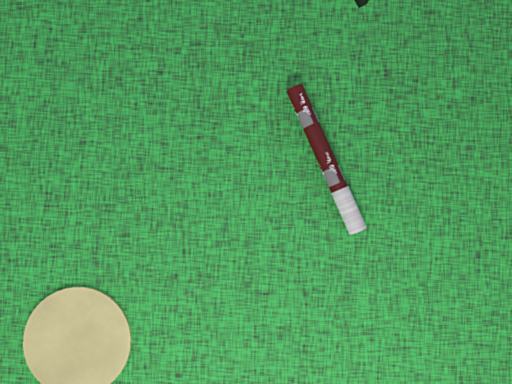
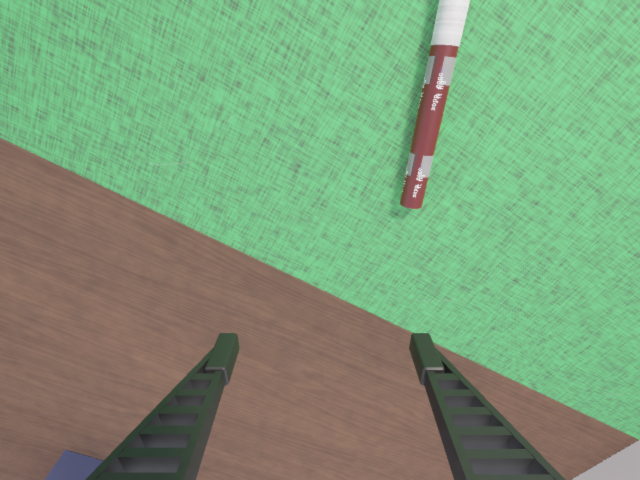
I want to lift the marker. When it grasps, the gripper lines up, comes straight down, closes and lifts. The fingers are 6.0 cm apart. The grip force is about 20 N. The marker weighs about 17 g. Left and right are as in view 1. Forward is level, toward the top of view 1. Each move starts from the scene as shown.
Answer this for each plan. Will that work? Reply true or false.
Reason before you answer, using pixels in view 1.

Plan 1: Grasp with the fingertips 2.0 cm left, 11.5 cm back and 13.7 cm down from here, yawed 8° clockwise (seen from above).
Open fingertips: [305, 194] and [368, 171]
Their height above the table: 0.8 cm
Way in: clear.
The fingers overlap it by 0.9 cm from their tips.
Width at the pads: 1.6 cm
Once gripped, the pads press on it head-on.
Weight: about 17 g
Center of mass: [326, 159], 2.3 cm horizontally from the middle of where it's gripped
The pads can hold that.
Answer: true

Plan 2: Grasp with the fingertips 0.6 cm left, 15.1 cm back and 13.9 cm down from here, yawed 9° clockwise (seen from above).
Open fingertips: [320, 234] and [384, 212]
Their height above the table: 0.6 cm
Way in: clear.
The fingers overlap it by 1.0 cm from their tips.
Width at the pads: 1.6 cm
Once gripped, the pads press on it head-on.
Weight: about 17 g
Center of mass: [326, 159], 6.2 cm horizontally from the middle of where it's gripped
The pads can hold that.
Answer: true

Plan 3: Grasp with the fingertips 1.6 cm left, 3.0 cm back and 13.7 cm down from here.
Open fingertips: [310, 104] and [368, 74]
Their height above the table: 0.8 cm
Way in: a finger hits the marker at [303, 102].
Answer: false

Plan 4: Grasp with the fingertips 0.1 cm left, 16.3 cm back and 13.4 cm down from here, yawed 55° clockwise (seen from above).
Open fingertips: [328, 221] and [389, 252]
Their height above the table: 1.1 cm
Way in: clear.
The fingers overlap it by 0.4 cm from their tips.
They only catch its edge, so the first finger pushes it aside.
Answer: false

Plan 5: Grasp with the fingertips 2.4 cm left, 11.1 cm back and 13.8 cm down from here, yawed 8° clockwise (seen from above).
Open fingertips: [300, 189] and [363, 167]
Their height above the table: 0.7 cm
Way in: clear.
The fingers overlap it by 0.9 cm from their tips.
Width at the pads: 1.6 cm
Once gripped, the pads press on it head-on.
Weight: about 17 g
Center of mass: [326, 159], 1.8 cm horizontally from the middle of where it's gripped
The pads can hold that.
Answer: true

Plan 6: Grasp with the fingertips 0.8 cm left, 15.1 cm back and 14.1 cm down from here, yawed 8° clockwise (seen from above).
Open fingertips: [317, 234] and [380, 211]
Their height above the table: 0.3 cm
Way in: clear.
The fingers overlap it by 1.3 cm from their tips.
Width at the pads: 1.5 cm
Once gripped, the pads press on it head-on.
Weight: about 17 g
Center of mass: [326, 159], 6.1 cm horizontally from the middle of where it's gripped
The pads can hold that.
Answer: true
